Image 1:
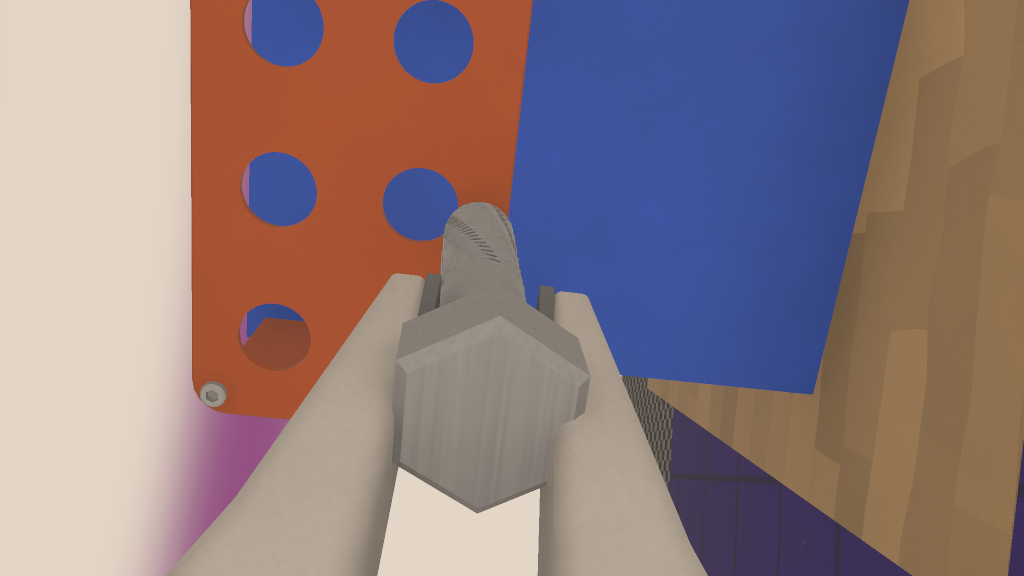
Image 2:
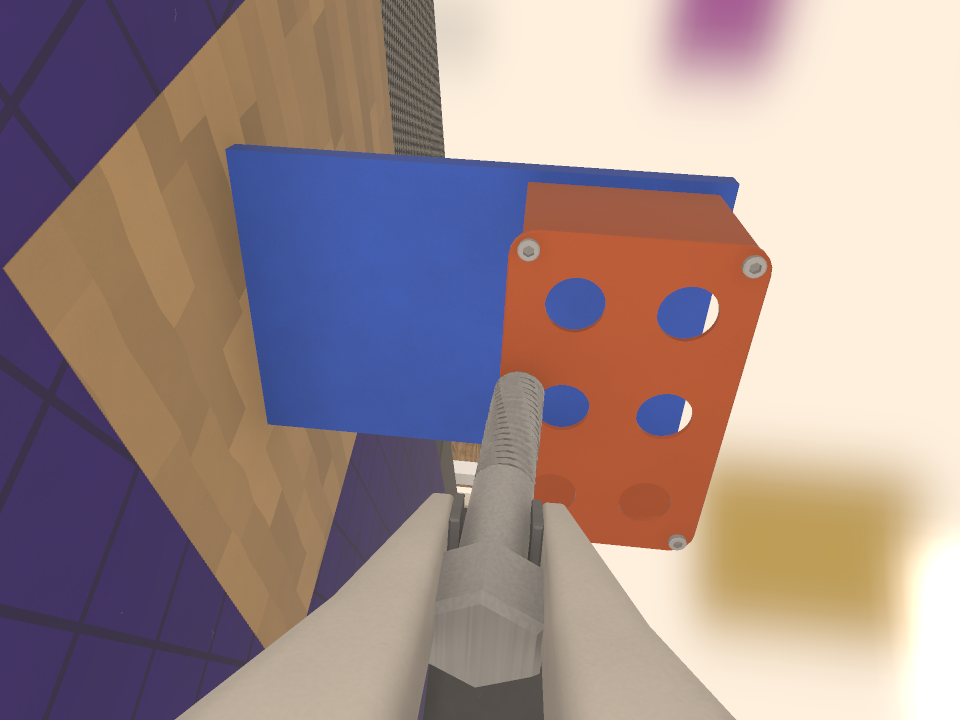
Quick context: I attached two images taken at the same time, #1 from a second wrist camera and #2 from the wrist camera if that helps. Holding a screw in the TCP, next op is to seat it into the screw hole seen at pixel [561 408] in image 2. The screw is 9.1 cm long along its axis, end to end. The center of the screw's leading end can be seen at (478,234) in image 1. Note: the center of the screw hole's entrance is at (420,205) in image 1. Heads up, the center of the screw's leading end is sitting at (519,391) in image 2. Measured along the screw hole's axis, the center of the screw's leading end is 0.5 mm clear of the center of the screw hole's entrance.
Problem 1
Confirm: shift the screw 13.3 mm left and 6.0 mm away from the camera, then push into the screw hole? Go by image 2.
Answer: No. That move goes the wrong way. Swing the screw's tail end 3 degrees right, pivoting on its tip. Shift the screw 13.3 mm right and 6.0 mm away from the camera. Then push it straight in.
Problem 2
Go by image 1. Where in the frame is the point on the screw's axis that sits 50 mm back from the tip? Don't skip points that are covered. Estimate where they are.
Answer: (482,311)
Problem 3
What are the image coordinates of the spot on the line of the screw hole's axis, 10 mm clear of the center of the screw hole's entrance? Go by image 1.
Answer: (415,216)
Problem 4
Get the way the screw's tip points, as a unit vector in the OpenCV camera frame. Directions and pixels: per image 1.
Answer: [-0.05, -0.33, 0.94]
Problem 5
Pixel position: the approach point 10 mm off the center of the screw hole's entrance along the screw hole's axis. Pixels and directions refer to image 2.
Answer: (562,427)
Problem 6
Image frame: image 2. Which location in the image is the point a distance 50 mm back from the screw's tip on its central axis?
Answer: (501,501)
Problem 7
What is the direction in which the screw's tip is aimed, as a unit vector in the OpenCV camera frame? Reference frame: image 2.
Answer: [0.14, -0.50, 0.86]
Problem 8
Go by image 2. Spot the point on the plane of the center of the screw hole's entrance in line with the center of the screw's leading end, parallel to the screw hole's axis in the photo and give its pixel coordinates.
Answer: (519,391)
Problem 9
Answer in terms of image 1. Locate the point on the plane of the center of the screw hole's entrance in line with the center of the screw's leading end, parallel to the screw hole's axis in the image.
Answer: (478,233)
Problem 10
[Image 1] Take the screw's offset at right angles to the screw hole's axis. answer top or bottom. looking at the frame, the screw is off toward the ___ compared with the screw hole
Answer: bottom
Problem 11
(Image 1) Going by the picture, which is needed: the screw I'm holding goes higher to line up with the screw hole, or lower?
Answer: higher
